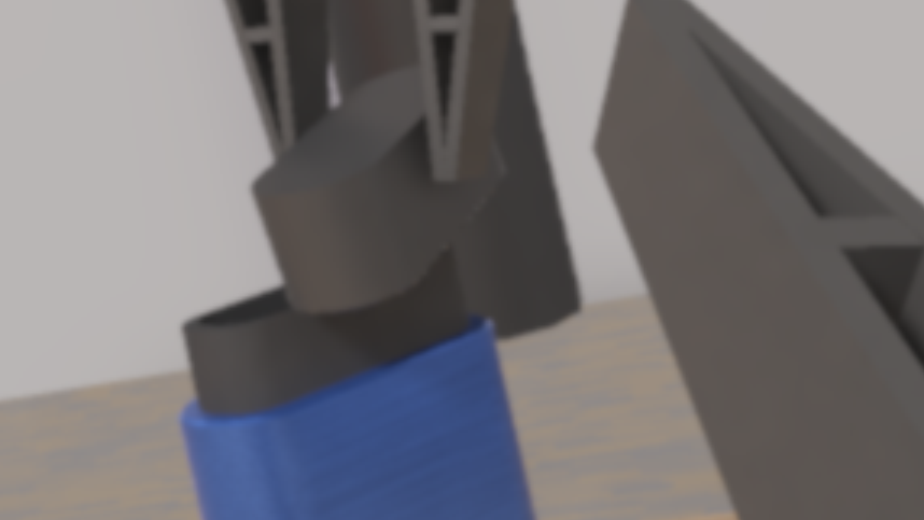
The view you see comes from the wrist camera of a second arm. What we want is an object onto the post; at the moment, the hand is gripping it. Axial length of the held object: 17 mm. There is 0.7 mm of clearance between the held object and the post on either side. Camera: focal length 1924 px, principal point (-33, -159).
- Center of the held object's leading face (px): (402, 234)
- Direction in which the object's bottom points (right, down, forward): [0.33, 0.94, 0.05]
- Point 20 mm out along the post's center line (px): (289, 150)
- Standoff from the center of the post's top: 6 mm
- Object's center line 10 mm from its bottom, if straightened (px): (386, 166)
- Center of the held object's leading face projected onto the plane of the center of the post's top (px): (411, 273)
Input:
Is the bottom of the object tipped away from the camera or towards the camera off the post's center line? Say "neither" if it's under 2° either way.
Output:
Away
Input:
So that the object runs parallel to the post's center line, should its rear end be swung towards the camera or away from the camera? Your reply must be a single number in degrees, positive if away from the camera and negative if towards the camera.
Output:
7.5
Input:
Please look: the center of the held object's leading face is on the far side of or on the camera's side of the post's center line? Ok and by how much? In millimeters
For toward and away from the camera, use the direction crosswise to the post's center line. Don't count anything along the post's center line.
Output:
Can't tell exactly from this view: probably between 8 mm to the camera's side and 2 mm to the far side. I'd look again from closer, or from another side.
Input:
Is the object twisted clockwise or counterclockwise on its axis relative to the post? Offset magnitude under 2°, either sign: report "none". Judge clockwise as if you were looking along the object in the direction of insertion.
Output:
Counterclockwise
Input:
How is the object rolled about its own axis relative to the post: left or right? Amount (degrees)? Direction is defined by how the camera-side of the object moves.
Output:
22.0° right
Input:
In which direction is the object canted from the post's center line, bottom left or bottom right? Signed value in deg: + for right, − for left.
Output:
6.2
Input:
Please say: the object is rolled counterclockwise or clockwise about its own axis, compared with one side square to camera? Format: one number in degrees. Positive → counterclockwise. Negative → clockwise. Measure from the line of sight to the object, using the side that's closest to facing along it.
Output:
-27.6
